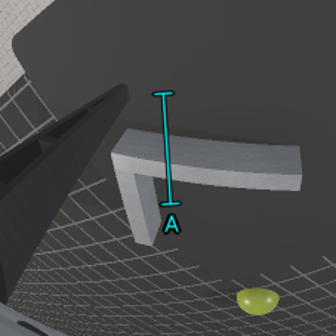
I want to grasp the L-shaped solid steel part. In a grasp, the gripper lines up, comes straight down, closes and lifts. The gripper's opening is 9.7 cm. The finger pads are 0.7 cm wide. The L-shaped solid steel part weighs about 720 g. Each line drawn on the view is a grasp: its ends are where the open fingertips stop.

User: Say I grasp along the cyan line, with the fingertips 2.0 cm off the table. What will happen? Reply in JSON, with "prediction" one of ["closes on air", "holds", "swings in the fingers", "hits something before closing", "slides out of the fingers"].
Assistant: {"prediction": "holds"}
